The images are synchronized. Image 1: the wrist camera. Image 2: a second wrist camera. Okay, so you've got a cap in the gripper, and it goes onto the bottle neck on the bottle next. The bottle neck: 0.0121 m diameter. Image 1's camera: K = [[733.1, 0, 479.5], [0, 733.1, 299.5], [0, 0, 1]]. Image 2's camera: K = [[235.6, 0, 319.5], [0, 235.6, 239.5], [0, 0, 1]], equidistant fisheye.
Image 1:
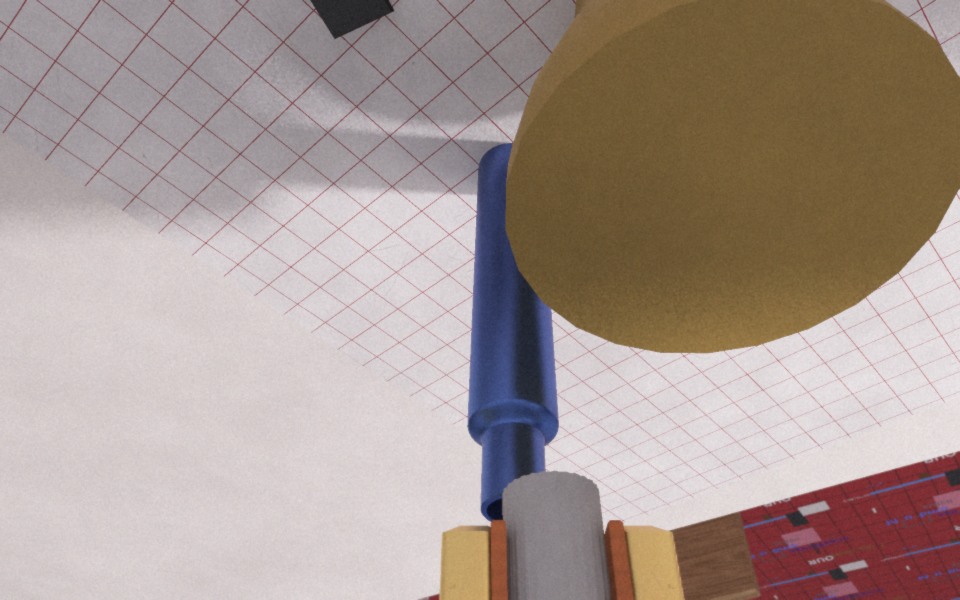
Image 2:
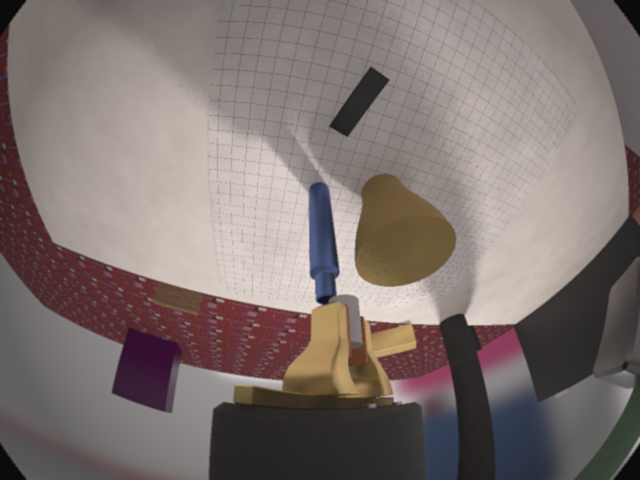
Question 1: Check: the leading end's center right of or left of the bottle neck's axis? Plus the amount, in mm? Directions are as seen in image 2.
Right, 9.4 mm
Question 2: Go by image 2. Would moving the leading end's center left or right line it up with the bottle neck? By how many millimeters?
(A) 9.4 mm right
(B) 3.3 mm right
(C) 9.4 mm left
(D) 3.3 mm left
C
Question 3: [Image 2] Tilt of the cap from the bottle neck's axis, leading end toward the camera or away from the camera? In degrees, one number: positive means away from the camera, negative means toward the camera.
-3
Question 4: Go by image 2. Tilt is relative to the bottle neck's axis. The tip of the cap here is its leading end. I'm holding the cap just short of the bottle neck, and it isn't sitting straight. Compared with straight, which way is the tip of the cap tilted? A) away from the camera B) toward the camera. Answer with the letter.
B
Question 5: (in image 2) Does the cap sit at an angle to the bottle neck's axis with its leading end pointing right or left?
Right
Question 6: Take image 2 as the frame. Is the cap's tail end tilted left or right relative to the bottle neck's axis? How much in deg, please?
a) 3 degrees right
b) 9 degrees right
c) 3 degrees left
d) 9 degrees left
c
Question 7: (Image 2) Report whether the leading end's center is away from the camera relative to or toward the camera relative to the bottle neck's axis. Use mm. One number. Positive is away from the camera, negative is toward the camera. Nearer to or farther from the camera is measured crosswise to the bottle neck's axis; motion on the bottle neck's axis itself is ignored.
1.8
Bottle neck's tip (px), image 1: (513, 511)
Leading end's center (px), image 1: (550, 494)
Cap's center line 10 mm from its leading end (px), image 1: (554, 550)
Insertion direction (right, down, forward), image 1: [0.02, -0.70, 0.71]
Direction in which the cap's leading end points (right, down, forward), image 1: [0.00, -0.75, 0.66]
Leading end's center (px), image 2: (343, 301)
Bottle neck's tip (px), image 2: (326, 300)
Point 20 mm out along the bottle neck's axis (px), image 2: (328, 333)
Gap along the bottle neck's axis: 0.7 mm
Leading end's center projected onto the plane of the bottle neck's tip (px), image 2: (343, 300)
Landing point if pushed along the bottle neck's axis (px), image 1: (550, 490)
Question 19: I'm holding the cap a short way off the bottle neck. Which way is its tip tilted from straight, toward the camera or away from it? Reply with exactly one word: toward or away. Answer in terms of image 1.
toward
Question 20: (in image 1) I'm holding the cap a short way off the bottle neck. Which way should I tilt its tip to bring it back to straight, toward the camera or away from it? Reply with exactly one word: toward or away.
away
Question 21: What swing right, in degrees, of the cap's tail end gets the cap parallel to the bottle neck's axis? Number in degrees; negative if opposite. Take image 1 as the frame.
-1
